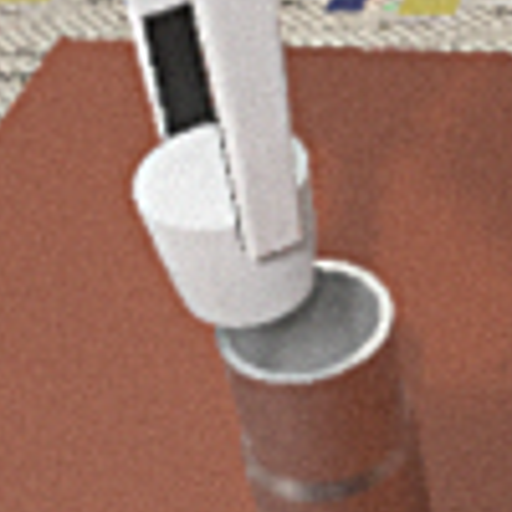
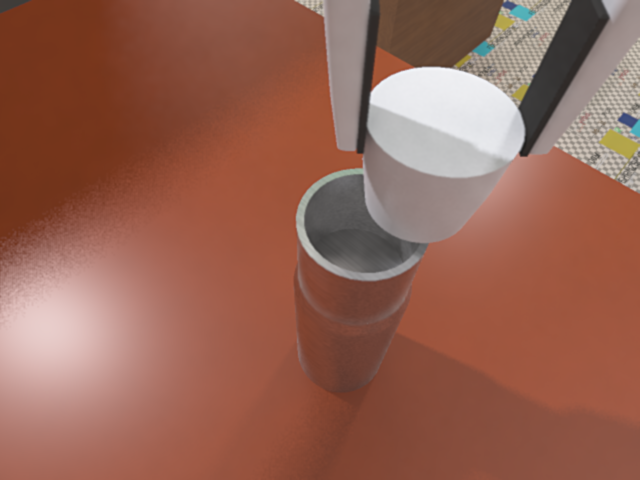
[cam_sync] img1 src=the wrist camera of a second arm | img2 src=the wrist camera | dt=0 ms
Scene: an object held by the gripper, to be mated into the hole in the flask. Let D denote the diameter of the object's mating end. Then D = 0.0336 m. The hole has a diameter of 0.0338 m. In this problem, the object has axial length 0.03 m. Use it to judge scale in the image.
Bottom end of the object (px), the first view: [249, 280]
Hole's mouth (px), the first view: [303, 319]
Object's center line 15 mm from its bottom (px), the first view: [235, 228]
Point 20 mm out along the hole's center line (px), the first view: [288, 248]
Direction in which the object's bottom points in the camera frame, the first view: [0.07, 0.73, 0.68]
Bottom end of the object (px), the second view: [417, 199]
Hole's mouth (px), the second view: [363, 220]
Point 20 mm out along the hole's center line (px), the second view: [372, 173]
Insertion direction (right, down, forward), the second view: [-0.02, 0.53, 0.85]
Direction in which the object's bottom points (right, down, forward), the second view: [-0.02, 0.54, 0.84]
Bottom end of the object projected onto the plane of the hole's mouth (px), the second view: [414, 206]
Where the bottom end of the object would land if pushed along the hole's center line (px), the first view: [252, 291]
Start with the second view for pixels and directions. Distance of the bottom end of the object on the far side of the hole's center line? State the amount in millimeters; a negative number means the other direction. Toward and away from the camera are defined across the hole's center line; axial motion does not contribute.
9.0
